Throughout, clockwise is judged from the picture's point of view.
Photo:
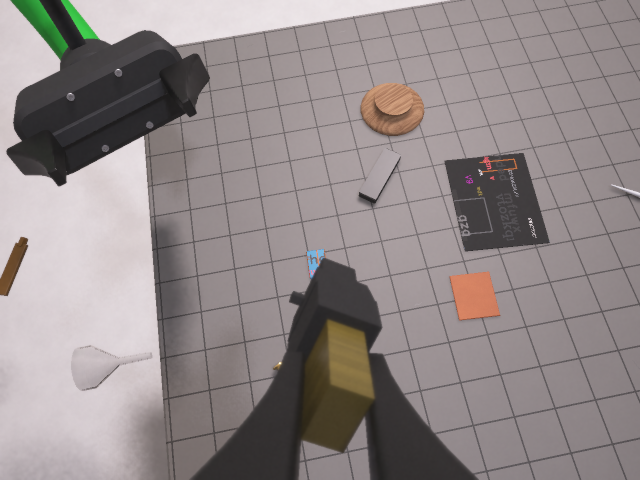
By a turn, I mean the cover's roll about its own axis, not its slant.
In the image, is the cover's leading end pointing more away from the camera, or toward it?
Away
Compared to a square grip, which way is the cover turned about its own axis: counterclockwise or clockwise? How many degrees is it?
22 deg clockwise
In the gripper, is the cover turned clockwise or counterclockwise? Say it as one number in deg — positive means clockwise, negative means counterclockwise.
+22
